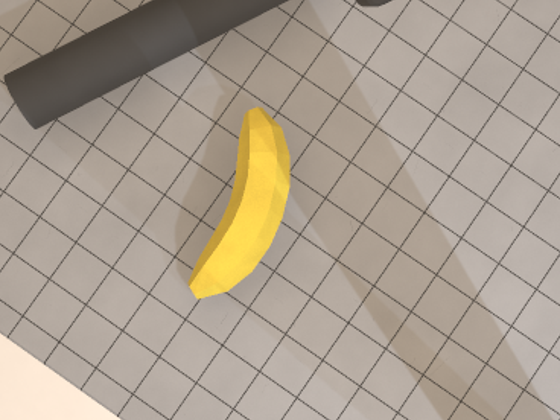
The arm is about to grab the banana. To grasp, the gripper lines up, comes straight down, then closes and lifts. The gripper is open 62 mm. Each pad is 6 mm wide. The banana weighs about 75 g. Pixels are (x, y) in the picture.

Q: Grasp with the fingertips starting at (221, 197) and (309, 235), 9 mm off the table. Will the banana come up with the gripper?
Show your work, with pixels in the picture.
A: Way in: clear.
The fingers overlap it by 22 mm from their tips.
Width at the pads: 34 mm
Once gripped, the pads press on it about 5° from head-on.
Weight: about 75 g
Center of mass: (248, 206), 5 mm horizontally from the middle of where it's gripped
The pads can hold that.
Answer: Yes.
